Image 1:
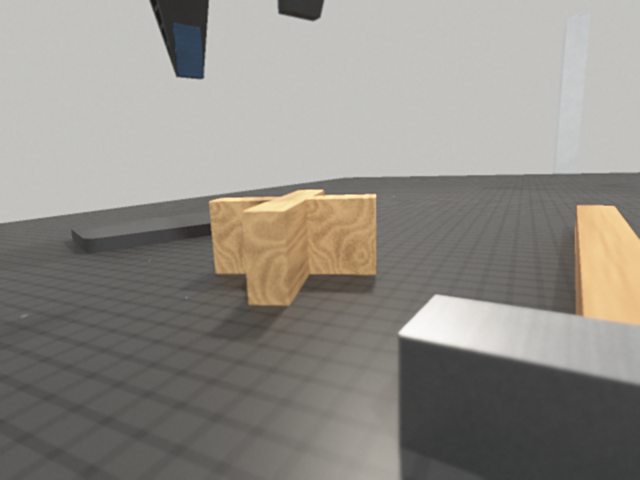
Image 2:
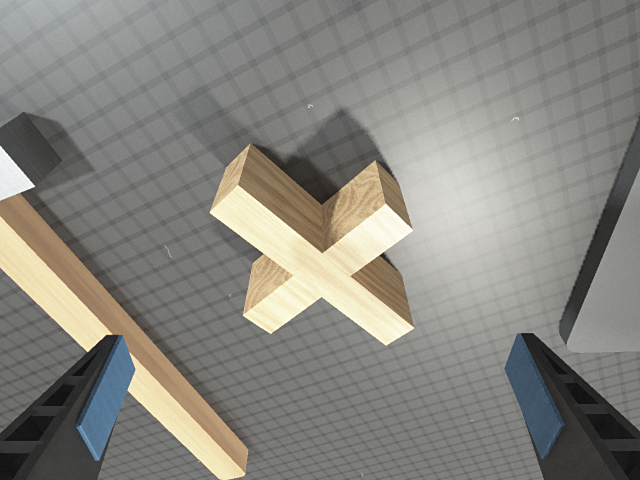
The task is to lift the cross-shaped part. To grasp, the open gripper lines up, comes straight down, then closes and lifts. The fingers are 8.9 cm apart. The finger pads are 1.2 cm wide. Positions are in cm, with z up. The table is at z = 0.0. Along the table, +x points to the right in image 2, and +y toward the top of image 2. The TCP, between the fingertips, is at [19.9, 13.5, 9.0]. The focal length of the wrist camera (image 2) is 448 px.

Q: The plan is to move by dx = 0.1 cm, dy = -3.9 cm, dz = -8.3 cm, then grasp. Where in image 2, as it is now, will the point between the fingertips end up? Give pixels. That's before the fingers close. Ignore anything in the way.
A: [322, 262]

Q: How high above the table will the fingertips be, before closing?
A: 0.7 cm

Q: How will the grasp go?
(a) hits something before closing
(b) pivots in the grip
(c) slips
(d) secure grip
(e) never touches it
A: d

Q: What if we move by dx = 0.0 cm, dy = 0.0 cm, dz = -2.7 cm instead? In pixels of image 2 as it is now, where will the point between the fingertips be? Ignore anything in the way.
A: [319, 277]

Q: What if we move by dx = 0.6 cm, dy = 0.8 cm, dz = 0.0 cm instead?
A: [346, 326]
